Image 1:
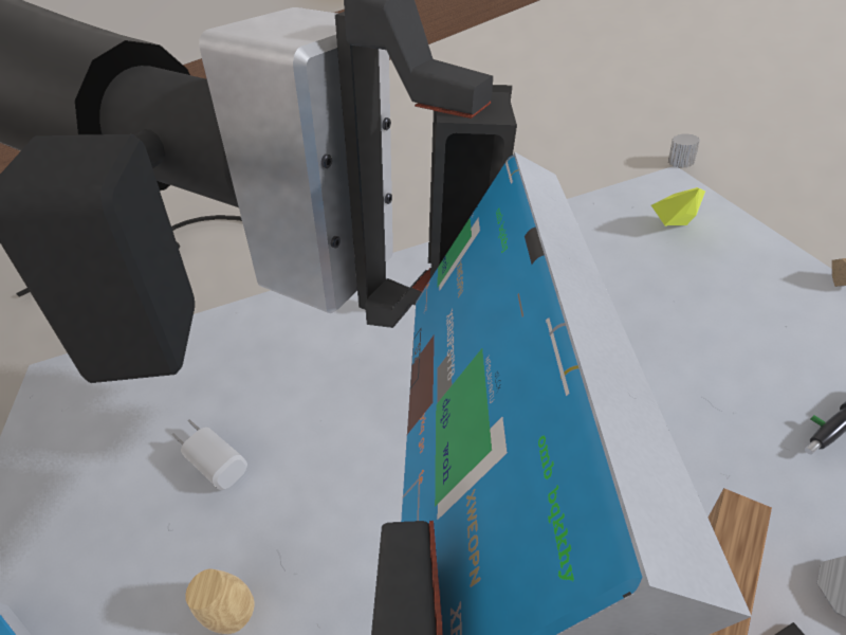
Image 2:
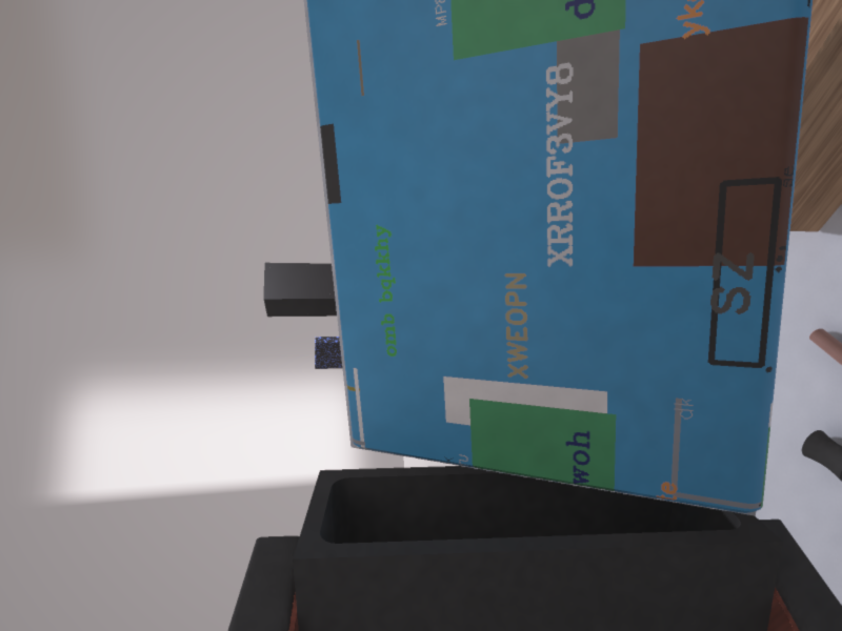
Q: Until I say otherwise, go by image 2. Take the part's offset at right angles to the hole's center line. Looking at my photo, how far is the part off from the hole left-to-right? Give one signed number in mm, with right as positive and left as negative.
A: +1.5 mm

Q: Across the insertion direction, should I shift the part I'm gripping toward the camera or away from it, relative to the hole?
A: I should shift it toward the camera.

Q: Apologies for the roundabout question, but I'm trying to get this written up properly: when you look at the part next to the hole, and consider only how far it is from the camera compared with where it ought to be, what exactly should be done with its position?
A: Move it closer to the camera

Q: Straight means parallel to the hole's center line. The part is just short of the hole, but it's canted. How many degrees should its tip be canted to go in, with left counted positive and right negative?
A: +2.9°

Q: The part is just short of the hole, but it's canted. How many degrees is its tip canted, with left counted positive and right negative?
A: -2.9°

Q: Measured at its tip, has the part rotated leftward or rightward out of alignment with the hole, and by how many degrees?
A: Rightward, 2.9°

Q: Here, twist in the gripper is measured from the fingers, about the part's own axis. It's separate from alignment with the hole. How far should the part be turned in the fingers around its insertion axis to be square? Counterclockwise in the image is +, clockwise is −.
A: 26.2°

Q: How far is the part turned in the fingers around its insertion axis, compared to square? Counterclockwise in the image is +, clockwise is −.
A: -26.2°

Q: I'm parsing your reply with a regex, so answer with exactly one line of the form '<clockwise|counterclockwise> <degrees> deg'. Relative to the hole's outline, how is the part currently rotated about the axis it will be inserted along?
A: clockwise 25.9 deg

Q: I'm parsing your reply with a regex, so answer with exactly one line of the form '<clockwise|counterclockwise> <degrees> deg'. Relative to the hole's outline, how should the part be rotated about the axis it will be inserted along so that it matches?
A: counterclockwise 25.9 deg

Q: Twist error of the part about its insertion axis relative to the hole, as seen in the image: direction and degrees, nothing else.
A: clockwise 25.9°
